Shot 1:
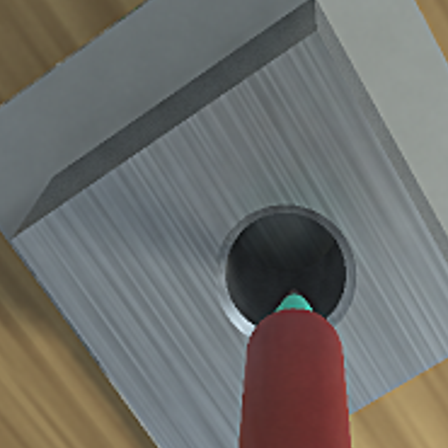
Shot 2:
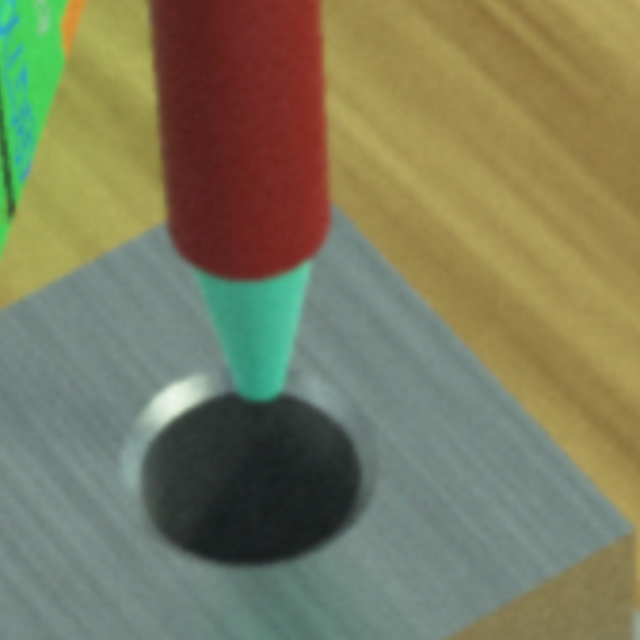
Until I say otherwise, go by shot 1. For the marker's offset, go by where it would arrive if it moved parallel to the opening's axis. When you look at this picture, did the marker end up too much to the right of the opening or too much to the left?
right
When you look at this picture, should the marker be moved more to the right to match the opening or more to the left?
left
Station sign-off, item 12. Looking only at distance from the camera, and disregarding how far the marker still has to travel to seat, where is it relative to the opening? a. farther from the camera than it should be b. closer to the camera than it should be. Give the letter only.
a
